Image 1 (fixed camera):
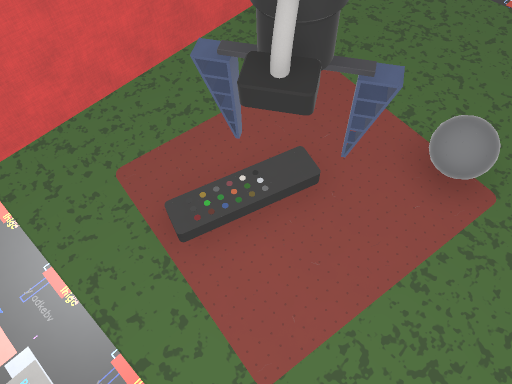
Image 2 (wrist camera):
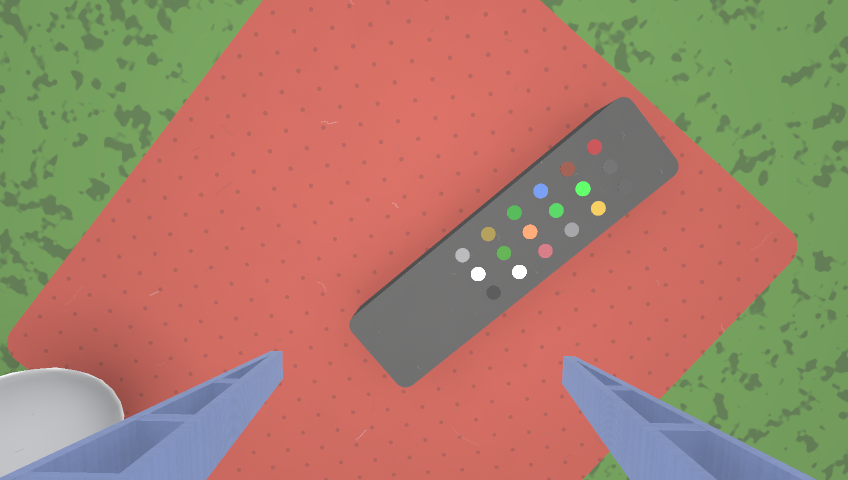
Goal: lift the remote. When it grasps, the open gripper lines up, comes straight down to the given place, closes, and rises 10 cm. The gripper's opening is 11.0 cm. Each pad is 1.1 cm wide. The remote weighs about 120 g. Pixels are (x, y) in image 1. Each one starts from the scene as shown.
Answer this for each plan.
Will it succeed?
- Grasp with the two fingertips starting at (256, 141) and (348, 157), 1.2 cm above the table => No
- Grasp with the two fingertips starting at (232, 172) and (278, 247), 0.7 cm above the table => Yes
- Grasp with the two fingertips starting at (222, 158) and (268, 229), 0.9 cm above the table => Yes
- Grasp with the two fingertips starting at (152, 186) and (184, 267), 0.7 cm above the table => No
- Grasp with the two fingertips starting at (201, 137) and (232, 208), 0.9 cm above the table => No
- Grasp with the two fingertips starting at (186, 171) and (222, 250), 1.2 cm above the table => Yes
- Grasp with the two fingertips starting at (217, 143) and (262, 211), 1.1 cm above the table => Yes
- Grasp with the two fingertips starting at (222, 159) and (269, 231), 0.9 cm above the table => Yes
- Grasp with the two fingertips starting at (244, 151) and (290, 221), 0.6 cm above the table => Yes
